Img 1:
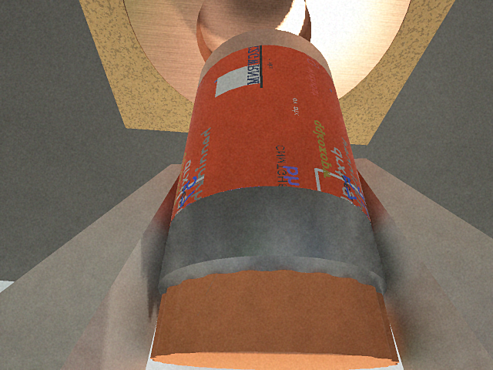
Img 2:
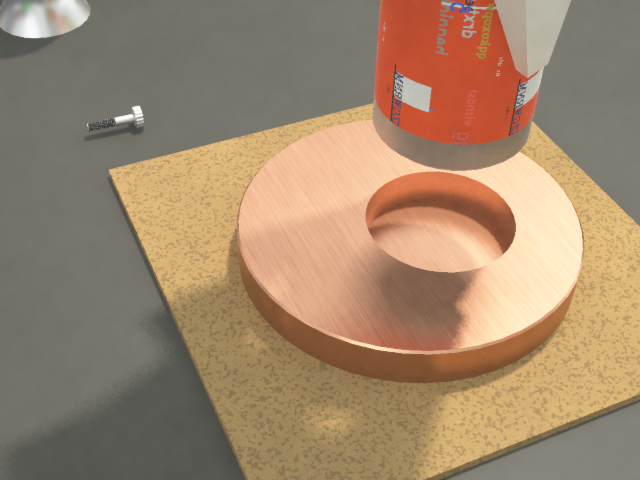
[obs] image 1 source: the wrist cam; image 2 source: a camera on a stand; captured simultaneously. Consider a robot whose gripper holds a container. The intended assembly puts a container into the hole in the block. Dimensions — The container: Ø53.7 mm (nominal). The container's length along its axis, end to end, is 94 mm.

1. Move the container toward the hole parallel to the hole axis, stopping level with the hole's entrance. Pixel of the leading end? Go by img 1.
[263, 44]

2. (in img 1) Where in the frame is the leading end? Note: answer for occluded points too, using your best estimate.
[264, 93]

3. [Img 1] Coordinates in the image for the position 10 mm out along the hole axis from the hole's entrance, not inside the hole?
[253, 51]

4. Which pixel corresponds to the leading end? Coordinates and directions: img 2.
[450, 125]

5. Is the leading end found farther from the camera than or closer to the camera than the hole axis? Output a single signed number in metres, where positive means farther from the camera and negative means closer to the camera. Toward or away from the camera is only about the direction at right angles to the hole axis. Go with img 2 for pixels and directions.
0.0052

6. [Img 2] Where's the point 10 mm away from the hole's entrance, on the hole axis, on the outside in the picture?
[443, 198]

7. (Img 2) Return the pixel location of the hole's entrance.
[440, 219]

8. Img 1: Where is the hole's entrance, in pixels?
[253, 39]

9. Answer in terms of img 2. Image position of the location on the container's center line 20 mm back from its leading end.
[456, 76]

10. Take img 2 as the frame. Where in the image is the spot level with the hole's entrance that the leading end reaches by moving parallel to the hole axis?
[438, 209]

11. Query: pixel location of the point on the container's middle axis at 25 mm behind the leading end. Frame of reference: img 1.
[265, 136]
